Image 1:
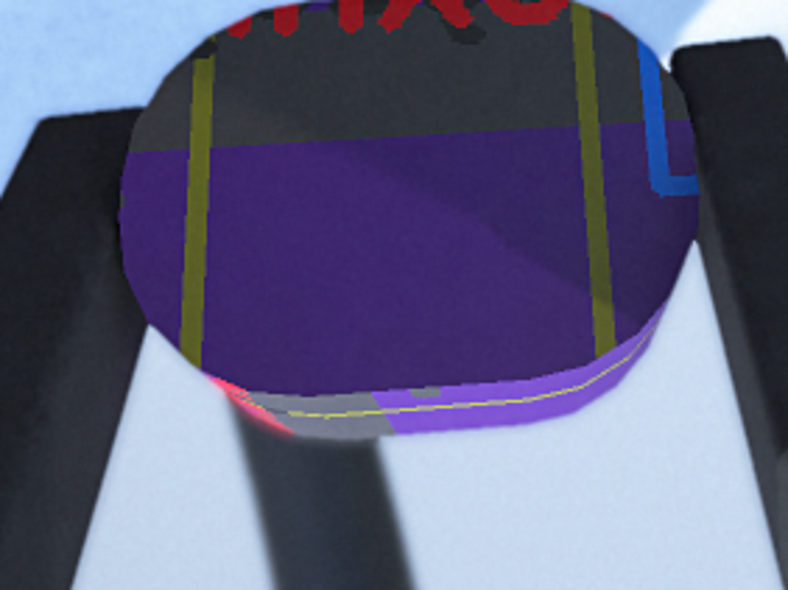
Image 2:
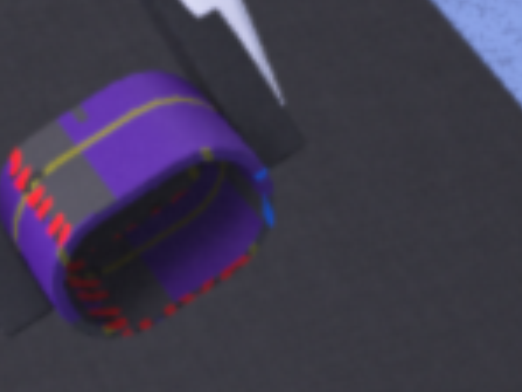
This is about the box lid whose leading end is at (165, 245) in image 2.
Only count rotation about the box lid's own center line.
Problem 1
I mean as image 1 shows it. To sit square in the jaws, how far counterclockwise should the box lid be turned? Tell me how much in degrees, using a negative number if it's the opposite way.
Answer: 2.5
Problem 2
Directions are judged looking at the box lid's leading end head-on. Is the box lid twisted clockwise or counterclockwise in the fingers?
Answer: counterclockwise
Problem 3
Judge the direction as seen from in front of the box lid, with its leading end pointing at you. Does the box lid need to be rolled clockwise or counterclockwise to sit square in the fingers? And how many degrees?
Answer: clockwise, 2.5°
